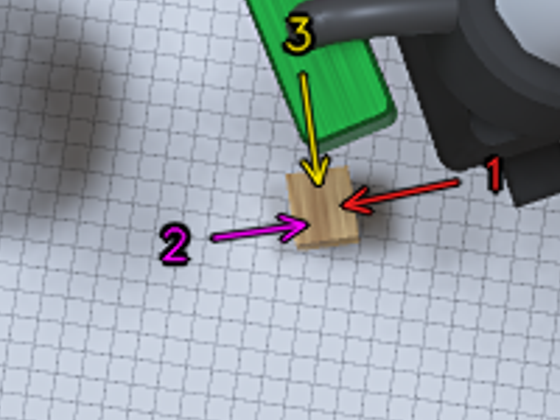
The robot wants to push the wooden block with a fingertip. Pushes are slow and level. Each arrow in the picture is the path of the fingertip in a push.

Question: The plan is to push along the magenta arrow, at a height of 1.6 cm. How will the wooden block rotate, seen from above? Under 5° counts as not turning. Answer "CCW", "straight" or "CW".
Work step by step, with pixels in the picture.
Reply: The push goes from [213, 238] to [304, 225].
In the picture, it goes mostly right.
The center of mass is at [323, 208].
The push's line passes below the center of mass.
Pushing right, below the center of mass, turns it counterclockwise.
Answer: CCW
